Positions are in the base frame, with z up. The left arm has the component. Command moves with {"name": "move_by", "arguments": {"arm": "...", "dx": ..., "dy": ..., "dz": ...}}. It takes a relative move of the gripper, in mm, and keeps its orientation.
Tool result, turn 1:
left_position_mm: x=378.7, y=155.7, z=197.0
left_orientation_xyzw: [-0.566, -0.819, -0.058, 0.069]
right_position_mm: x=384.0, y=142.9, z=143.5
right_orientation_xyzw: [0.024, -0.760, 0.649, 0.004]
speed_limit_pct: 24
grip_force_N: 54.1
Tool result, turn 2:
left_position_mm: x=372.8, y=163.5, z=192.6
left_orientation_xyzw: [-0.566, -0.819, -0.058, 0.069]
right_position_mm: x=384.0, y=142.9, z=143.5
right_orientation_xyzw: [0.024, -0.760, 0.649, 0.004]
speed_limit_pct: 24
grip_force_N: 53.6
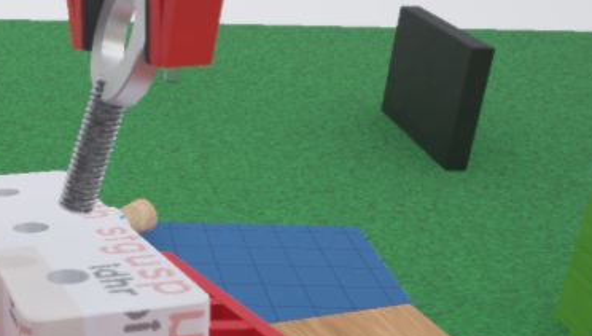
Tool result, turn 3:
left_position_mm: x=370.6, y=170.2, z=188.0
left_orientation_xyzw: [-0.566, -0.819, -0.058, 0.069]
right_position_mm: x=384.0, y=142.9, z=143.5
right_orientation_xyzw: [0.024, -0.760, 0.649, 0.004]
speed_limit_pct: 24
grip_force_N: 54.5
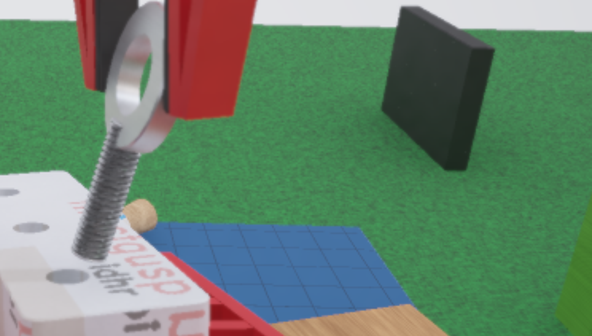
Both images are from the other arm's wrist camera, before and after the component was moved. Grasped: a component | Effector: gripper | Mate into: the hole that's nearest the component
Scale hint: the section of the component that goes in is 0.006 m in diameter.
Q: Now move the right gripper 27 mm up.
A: {"name": "move_by", "arguments": {"arm": "right", "dx": 0.0, "dy": 0.0, "dz": 27.0}}
